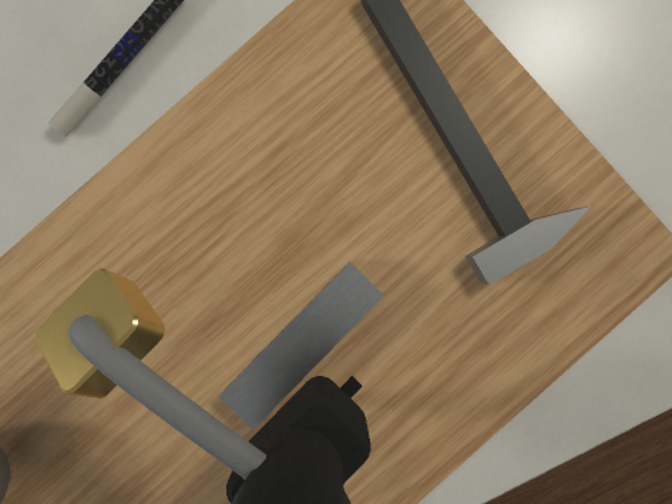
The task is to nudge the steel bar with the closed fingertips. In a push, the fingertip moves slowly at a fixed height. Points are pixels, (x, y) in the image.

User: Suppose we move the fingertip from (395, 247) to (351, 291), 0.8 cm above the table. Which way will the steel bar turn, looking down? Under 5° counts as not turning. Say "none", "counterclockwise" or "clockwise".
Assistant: none
